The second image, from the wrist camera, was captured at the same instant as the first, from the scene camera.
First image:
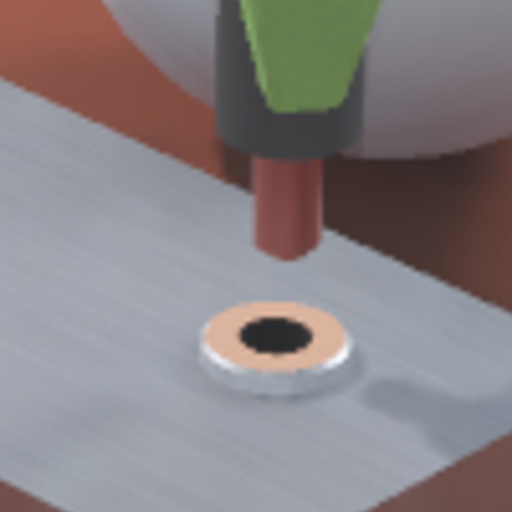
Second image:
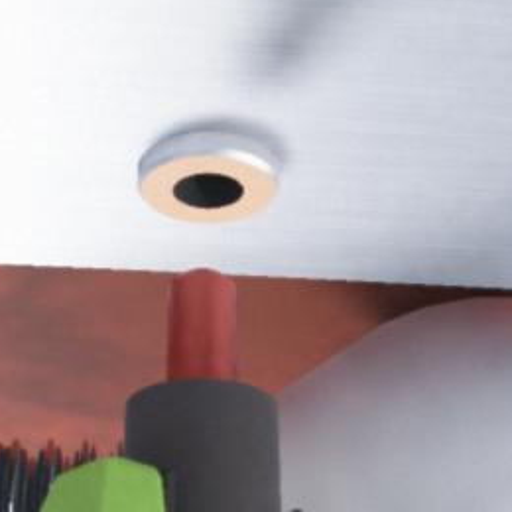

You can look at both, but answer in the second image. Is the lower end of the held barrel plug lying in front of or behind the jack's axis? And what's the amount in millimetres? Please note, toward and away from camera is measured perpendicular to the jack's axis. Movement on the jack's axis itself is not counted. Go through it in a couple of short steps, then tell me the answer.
The second image: tip at (202, 278), jack at (208, 190)
The first image: tip at (286, 248), jack at (275, 336)
Let g be the gap along the axis, d the offset away from the second image's camera, and s the offset to the right in the second image
s ≈ -0.5 mm
In the second image it looks 7.1 mm out along the axis: 0.86 g + 0.5 d = 7.1
In the first image it looks 0.7 mm across the axis (right is positive): 0.59 d - 0.81 s = 0.7
Solving: g = 8.0 mm, d = 0.5 mm
Final answer: behind, 0.5 mm
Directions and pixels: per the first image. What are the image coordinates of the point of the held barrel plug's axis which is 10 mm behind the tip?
(289, 136)
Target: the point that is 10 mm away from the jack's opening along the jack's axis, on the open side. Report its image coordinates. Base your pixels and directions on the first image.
(278, 226)
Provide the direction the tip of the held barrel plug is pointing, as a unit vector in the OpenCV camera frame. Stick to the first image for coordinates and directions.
[-0.04, 0.81, 0.59]
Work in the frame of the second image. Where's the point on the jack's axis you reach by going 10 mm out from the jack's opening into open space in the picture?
(208, 299)
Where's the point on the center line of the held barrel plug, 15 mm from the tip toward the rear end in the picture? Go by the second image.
(201, 460)
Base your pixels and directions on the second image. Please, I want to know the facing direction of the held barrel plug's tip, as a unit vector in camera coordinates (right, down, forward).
[0.00, -0.81, 0.59]
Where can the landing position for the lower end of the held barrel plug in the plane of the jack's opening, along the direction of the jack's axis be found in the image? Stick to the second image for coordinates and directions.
(202, 194)
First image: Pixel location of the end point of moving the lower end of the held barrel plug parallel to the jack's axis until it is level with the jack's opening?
(284, 335)
